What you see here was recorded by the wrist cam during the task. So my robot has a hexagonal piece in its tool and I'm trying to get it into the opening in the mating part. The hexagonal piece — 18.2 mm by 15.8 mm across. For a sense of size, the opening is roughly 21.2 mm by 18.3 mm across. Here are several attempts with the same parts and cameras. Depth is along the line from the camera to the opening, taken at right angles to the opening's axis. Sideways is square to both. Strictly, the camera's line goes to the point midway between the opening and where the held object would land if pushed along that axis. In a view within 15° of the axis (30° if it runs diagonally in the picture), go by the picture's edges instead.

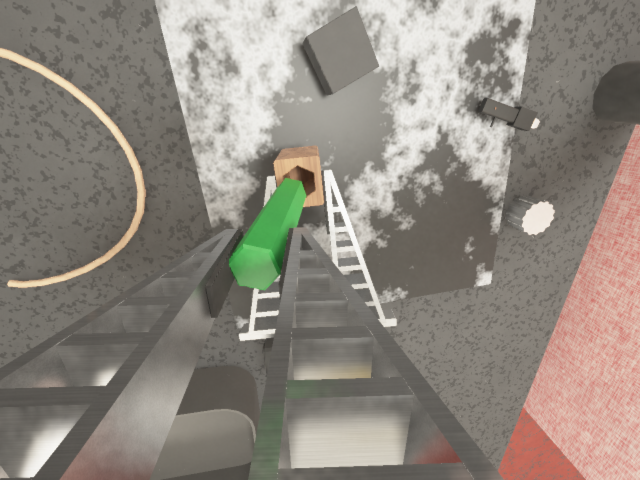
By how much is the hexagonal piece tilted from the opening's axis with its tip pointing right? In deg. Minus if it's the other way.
4
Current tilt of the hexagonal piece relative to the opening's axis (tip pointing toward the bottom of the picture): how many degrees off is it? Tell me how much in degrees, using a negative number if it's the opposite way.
-1
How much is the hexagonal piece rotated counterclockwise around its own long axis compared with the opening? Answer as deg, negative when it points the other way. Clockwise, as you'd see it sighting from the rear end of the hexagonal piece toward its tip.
12
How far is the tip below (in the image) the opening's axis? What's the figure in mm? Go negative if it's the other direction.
3

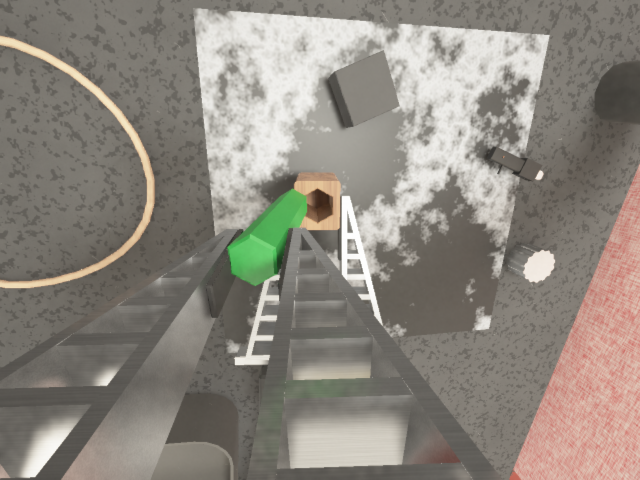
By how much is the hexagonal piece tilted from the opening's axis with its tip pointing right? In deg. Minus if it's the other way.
5
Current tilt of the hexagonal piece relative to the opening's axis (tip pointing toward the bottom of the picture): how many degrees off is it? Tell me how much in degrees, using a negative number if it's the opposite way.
-1
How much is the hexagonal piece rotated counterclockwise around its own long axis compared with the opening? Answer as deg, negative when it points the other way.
1
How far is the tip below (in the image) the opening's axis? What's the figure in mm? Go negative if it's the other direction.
-2

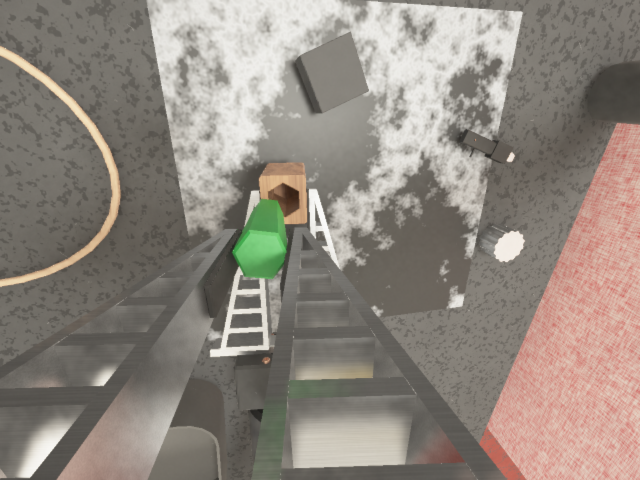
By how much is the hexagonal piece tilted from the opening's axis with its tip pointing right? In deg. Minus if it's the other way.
-2
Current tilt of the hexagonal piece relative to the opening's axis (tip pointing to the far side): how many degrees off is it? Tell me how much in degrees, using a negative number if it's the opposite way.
9
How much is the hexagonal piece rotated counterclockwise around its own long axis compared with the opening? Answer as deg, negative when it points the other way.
20
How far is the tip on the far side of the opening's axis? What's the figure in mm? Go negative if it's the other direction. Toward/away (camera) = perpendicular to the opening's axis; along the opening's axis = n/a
9

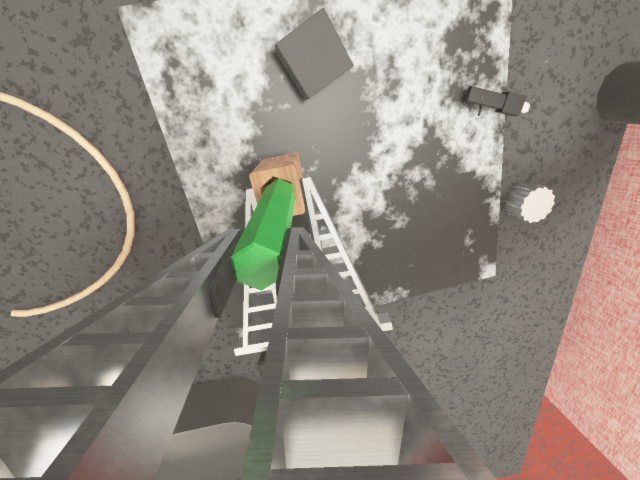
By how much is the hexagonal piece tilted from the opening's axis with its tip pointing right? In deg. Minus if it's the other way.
0
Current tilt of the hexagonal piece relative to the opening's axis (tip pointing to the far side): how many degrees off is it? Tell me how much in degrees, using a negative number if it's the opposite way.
0
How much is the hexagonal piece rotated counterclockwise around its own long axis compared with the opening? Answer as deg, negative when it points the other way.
-7
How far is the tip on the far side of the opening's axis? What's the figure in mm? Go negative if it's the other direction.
-2

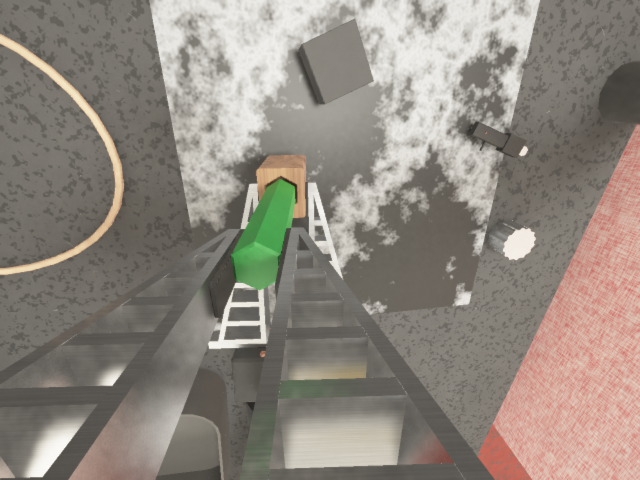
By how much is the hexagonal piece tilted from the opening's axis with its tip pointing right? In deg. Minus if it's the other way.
0
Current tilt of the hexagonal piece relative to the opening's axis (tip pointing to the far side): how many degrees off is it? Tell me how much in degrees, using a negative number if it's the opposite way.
0
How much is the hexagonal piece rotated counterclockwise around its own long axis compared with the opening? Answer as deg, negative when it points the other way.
0
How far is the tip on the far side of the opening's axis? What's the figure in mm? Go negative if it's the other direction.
0

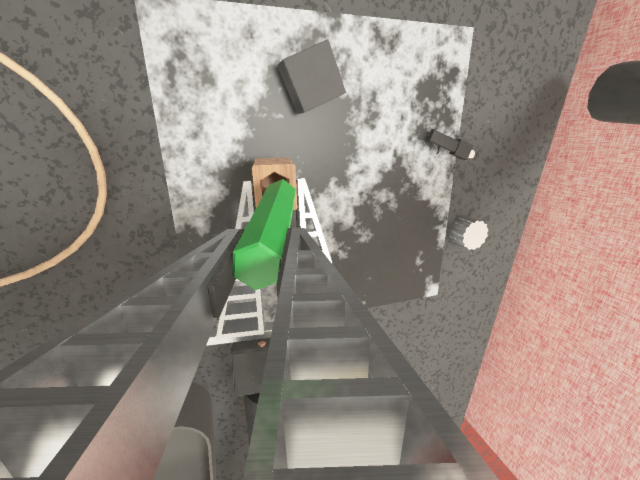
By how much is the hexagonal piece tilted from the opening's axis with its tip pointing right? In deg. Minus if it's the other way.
8
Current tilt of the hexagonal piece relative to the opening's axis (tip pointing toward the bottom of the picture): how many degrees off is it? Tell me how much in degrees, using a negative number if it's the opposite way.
-4
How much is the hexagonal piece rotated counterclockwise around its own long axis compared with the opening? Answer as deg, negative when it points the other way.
-9
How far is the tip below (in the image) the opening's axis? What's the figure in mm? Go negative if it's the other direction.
0

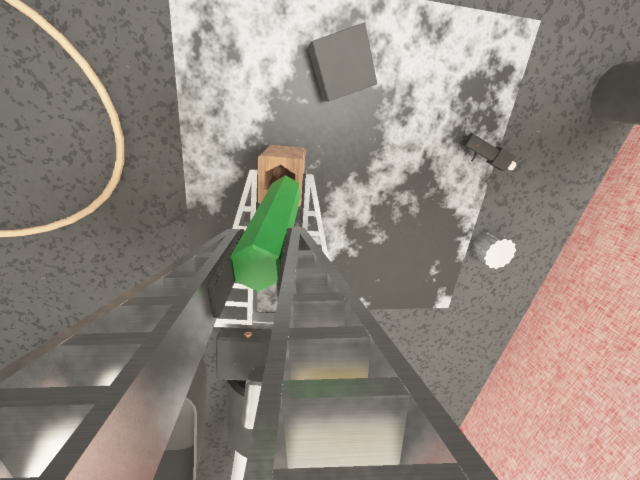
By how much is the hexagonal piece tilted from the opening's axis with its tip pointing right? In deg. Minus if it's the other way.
1
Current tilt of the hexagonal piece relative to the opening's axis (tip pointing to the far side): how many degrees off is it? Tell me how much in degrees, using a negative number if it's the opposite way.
-2
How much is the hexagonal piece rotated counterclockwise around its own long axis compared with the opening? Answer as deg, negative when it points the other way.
5
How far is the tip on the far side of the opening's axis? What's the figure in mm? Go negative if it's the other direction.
0

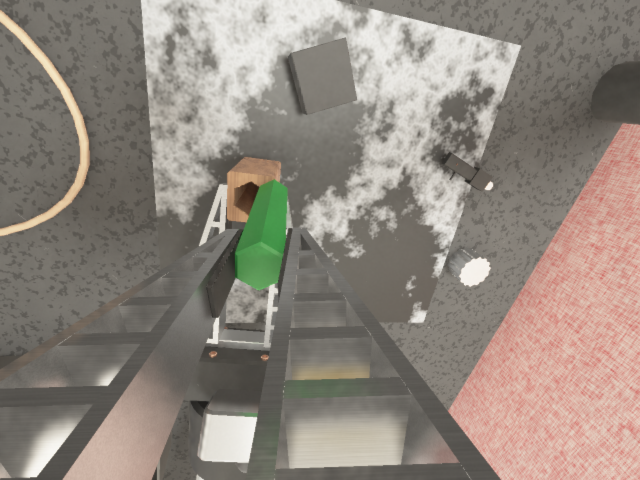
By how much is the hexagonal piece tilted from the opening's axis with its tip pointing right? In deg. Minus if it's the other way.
-2
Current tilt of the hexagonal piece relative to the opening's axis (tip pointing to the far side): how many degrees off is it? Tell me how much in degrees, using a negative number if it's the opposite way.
2
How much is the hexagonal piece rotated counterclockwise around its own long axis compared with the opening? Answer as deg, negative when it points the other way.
1
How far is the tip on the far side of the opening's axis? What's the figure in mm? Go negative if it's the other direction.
-9
